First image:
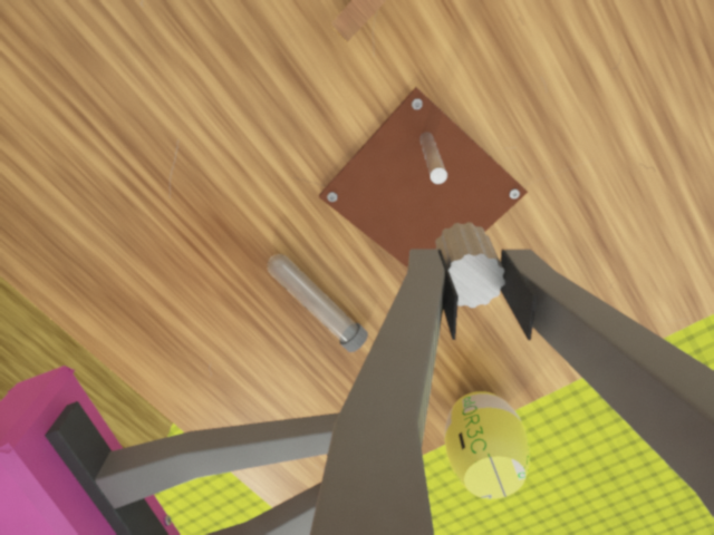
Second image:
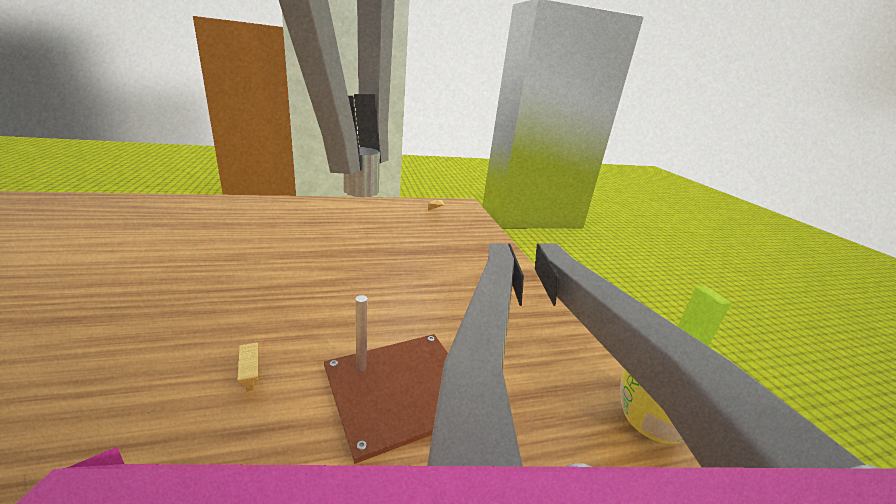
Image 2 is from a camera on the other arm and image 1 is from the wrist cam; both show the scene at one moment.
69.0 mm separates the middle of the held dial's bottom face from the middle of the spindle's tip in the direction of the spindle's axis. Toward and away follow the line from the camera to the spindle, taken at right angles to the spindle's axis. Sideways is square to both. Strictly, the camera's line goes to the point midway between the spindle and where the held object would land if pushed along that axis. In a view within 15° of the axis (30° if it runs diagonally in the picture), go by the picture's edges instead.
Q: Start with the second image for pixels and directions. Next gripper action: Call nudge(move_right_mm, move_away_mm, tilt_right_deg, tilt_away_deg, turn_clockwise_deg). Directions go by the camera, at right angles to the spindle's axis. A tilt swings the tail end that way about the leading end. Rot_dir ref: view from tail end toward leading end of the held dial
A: nudge(0.1, 0.0, 0, 0, 0)
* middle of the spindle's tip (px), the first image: [438, 175]
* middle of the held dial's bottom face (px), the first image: [462, 247]
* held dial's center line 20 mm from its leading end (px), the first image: [472, 278]
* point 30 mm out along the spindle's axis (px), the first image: [447, 202]
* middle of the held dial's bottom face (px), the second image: [361, 191]
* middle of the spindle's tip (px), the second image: [361, 298]
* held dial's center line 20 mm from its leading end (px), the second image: [361, 154]
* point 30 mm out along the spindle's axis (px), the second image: [361, 255]
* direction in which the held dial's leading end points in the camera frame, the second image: [-0.10, 0.89, 0.45]
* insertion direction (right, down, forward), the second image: [-0.10, 0.89, 0.45]
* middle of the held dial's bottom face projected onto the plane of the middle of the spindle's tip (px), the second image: [361, 298]
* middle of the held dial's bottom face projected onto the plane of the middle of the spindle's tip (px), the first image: [438, 175]
